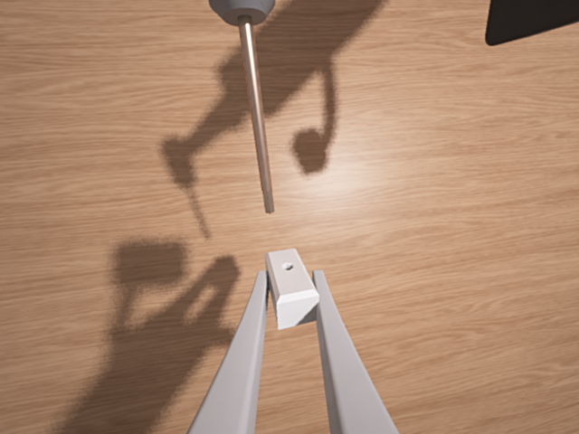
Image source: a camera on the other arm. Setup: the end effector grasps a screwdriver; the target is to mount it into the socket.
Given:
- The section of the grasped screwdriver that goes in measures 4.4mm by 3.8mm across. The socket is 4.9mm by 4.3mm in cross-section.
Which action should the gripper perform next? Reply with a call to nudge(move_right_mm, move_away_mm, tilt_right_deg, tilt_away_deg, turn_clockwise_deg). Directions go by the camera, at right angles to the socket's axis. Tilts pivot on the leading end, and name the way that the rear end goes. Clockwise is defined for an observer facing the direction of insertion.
nudge(6.7, -3.2, 3, 2, 1)

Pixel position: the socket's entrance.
x=287, y=266

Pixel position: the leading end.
x=269, y=211

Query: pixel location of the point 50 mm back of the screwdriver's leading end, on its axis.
x=251, y=71

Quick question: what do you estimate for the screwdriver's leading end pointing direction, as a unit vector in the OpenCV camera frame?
[0.08, 0.90, 0.43]

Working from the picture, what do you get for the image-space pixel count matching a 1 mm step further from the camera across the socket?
1.3

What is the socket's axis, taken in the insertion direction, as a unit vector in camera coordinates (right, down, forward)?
[0.02, 0.91, 0.40]

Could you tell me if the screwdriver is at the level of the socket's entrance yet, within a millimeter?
No

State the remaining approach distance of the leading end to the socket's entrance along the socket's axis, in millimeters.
26.7 mm

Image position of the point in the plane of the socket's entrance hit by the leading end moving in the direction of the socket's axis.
x=273, y=263

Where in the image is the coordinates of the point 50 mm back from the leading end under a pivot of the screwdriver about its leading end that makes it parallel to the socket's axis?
x=260, y=72
